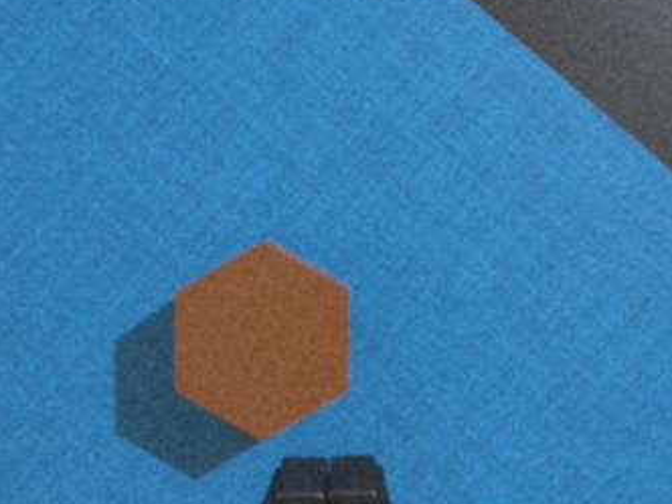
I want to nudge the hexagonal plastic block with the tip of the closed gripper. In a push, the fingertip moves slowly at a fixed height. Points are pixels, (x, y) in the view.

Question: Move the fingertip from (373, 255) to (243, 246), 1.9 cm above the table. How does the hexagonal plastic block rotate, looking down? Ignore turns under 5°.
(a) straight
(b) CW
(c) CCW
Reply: c

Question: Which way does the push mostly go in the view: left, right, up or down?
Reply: left
